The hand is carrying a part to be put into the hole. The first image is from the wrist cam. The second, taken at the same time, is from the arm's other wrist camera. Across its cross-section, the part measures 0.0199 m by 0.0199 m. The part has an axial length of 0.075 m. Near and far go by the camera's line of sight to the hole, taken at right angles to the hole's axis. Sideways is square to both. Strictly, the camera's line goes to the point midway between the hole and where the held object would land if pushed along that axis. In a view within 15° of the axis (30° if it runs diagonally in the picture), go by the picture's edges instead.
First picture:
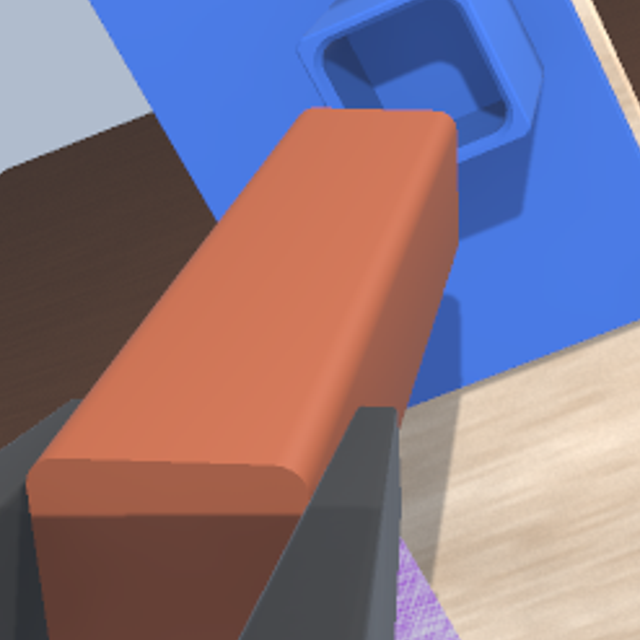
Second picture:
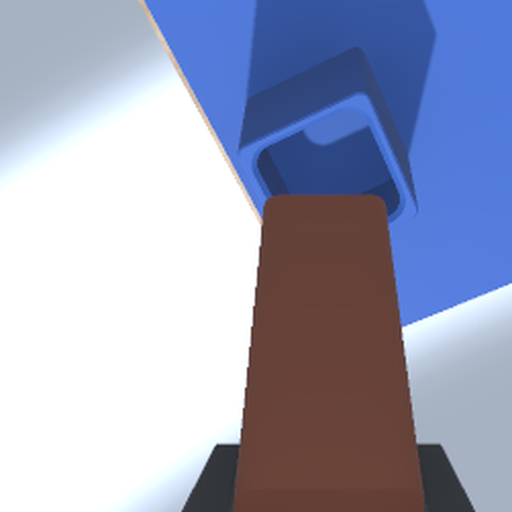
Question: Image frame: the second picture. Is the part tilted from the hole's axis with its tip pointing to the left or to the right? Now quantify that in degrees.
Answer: 0 degrees
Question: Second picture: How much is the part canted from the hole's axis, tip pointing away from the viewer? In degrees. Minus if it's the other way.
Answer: 0
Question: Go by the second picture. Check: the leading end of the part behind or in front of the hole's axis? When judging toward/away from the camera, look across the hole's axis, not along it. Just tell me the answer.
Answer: in front
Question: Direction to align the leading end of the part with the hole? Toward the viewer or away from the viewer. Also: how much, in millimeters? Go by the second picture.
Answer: away, 1.7 mm
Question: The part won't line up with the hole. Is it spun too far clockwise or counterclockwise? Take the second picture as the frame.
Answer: It's spun 25° too far clockwise.
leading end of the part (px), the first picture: (378, 184)
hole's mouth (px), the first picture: (413, 89)
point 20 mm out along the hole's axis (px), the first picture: (389, 135)
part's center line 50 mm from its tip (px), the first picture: (271, 394)
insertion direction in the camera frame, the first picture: [0.03, -0.32, 0.95]
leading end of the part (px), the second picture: (324, 252)
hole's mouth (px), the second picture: (329, 183)
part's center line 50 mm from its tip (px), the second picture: (327, 425)
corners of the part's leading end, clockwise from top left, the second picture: (262, 195), (386, 194), (382, 305), (267, 305)
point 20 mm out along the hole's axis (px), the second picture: (330, 228)
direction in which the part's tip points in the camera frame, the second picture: [-0.01, -0.61, 0.80]
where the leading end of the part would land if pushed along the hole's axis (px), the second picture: (323, 175)
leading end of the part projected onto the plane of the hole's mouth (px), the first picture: (421, 100)
